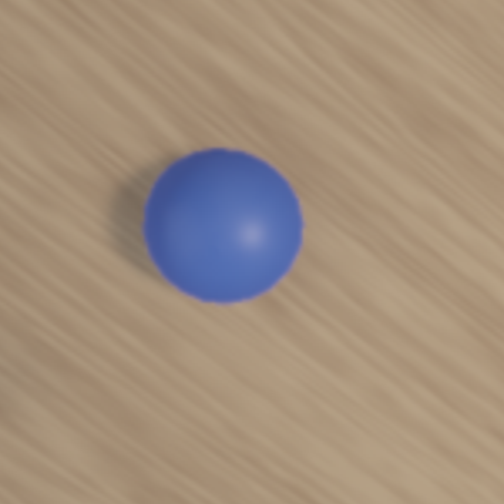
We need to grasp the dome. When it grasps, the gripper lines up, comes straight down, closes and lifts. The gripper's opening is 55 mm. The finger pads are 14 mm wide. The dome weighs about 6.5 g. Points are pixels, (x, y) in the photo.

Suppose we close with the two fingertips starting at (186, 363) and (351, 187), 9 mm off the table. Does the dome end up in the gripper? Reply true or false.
false
